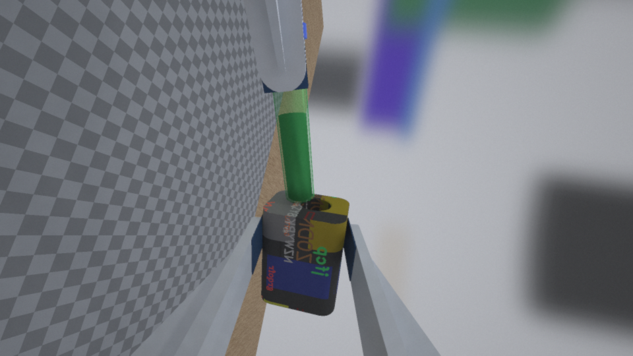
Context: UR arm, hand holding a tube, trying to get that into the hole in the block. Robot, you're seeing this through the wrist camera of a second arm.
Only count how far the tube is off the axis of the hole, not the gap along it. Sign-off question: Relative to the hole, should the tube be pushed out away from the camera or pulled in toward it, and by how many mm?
In toward the camera, 2.6 mm
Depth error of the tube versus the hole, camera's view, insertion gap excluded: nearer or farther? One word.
farther
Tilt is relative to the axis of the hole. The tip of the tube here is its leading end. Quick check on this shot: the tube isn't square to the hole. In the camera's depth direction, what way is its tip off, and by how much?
Away from the camera, 7°
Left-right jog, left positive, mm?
-9.9 mm
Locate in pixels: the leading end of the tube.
[300, 197]
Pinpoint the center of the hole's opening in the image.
[315, 203]
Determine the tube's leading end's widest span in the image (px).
25 px
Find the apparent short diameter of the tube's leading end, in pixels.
12 px
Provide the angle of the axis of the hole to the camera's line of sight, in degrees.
67°
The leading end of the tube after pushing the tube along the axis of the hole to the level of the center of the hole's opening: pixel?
[300, 200]
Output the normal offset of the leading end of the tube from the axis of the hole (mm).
10.2 mm
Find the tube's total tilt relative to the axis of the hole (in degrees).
11°
